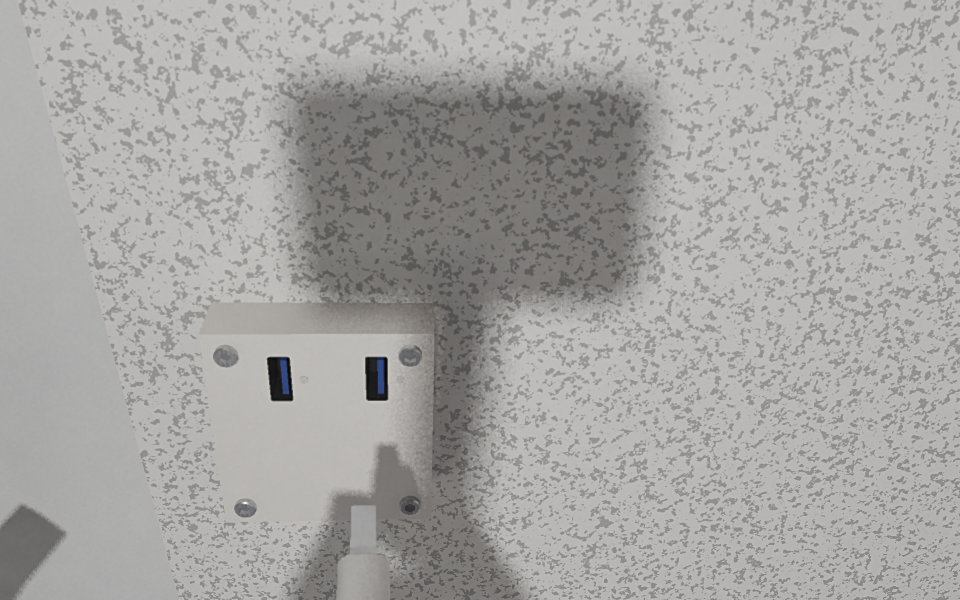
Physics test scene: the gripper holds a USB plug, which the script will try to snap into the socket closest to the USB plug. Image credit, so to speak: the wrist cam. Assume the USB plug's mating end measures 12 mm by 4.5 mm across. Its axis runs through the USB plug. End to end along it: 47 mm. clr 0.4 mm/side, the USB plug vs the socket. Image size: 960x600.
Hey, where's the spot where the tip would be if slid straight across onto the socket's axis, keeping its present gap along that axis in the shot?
[367, 526]
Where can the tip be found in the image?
[362, 525]
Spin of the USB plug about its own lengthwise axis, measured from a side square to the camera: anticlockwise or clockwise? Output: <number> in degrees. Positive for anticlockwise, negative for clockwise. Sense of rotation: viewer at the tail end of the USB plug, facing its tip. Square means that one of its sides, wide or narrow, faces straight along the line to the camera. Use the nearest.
-1
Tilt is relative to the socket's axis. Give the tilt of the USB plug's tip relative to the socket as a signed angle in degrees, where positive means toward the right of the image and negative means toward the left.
-3°
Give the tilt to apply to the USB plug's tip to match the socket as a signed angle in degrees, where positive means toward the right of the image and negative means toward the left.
+3°
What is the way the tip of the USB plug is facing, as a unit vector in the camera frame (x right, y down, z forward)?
[-0.11, -0.60, 0.79]
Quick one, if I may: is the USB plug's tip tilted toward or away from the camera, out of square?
Toward
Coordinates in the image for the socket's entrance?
[376, 379]
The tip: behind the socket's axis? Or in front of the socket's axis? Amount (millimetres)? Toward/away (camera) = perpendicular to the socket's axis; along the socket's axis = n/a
in front, 0.2 mm
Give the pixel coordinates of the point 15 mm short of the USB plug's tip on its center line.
[362, 595]
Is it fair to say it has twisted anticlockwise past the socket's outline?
No
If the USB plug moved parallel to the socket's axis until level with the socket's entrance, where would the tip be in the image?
[372, 378]
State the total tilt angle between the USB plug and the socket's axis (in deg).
7°
